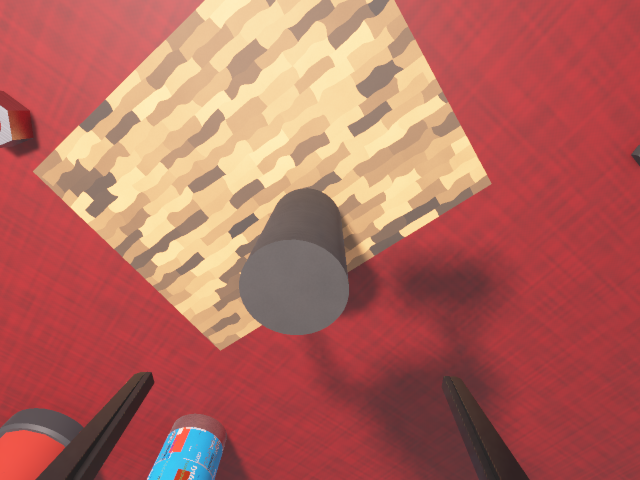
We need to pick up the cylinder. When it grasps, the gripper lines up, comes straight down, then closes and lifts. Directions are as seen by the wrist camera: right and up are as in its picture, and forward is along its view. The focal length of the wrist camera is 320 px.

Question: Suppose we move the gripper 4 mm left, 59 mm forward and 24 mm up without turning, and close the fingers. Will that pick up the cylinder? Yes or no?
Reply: Yes

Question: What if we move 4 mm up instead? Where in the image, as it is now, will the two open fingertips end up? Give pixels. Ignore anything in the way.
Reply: (155, 364) and (443, 368)

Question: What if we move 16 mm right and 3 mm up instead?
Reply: (202, 367) and (491, 371)

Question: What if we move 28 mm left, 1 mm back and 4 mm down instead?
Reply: (68, 390) and (356, 395)

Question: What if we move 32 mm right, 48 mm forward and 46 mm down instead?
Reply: (272, 428) and (470, 432)
